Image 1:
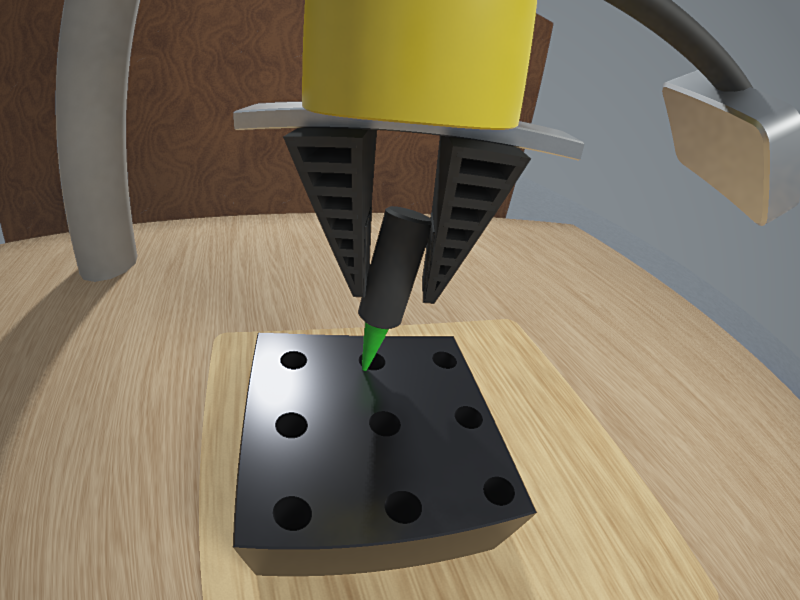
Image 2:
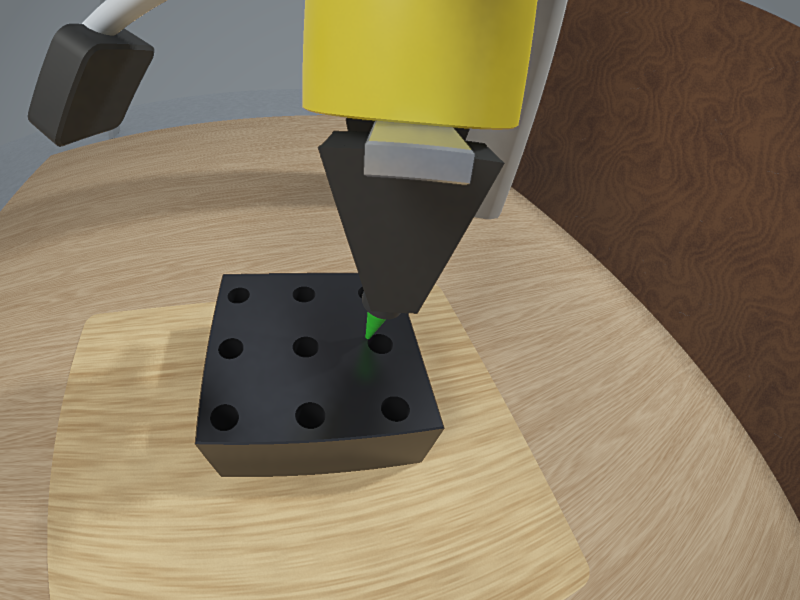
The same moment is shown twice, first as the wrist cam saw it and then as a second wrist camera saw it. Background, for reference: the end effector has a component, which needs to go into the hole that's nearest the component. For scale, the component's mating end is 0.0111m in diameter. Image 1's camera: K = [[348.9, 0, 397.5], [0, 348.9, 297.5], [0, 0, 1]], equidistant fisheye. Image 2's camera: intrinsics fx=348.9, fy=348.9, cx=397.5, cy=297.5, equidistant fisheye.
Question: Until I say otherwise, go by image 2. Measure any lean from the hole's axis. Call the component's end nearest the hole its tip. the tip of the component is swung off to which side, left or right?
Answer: left
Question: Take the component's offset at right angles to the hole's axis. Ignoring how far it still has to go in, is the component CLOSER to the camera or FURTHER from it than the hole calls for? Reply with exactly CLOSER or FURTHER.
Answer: FURTHER
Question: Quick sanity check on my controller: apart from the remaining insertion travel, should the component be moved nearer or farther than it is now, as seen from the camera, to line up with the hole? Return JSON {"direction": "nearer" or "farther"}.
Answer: {"direction": "nearer"}
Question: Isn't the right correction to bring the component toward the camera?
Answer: Yes
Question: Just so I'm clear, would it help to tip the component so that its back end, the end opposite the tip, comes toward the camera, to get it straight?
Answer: No
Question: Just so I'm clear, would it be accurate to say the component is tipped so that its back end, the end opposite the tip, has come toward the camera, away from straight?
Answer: Yes
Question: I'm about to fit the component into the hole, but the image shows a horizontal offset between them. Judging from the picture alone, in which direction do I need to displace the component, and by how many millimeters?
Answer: Right, 6.2 mm.
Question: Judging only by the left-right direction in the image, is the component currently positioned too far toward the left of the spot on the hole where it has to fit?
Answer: Yes
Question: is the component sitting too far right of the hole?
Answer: no
